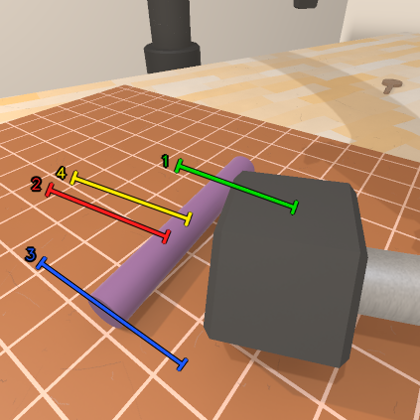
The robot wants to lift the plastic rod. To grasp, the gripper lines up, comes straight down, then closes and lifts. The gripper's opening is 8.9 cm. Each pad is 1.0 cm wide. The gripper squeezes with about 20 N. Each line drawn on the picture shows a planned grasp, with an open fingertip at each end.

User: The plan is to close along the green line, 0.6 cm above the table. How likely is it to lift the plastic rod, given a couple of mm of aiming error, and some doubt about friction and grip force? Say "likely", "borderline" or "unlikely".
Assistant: likely
